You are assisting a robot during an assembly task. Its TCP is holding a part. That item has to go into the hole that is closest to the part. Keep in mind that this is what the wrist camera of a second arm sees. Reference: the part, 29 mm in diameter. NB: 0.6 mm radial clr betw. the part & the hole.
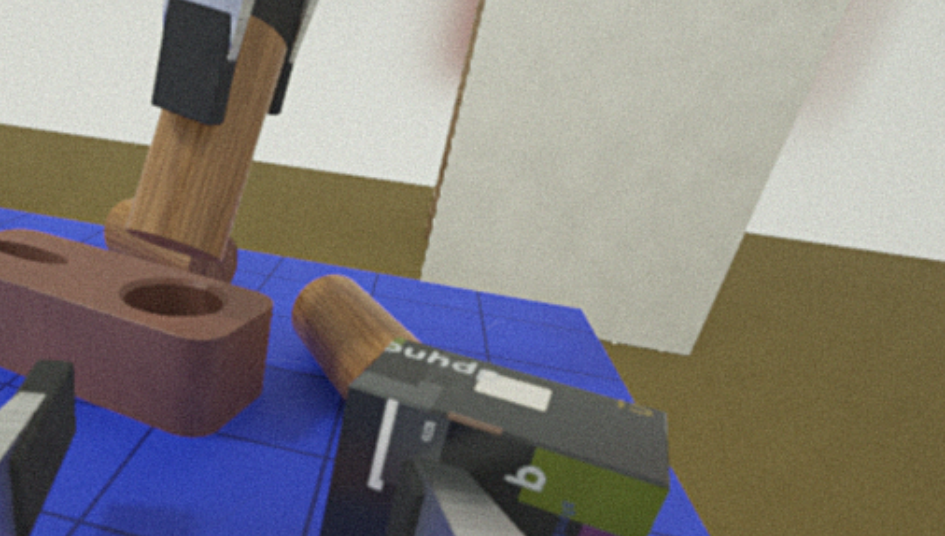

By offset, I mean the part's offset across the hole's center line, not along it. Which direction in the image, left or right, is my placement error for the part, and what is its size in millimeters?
Left, 0.9 mm

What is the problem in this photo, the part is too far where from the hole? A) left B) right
A

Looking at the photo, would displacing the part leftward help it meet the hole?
No

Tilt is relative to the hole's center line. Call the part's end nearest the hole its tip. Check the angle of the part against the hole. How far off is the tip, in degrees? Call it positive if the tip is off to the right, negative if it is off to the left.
-14°

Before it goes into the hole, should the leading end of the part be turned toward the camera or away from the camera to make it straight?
away
